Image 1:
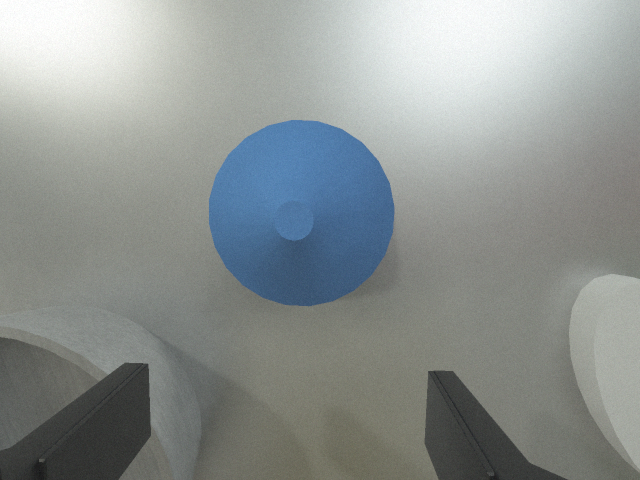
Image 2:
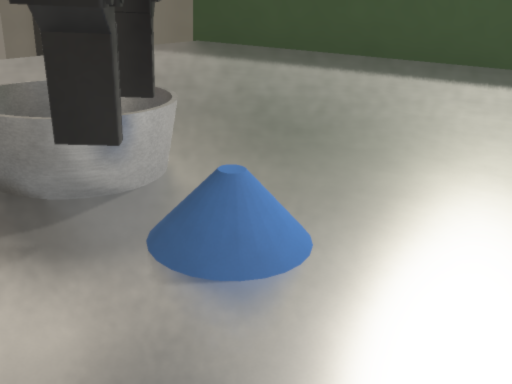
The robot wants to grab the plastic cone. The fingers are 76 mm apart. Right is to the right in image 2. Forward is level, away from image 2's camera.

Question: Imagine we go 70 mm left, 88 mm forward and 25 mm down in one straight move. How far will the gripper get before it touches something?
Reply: About 94 mm
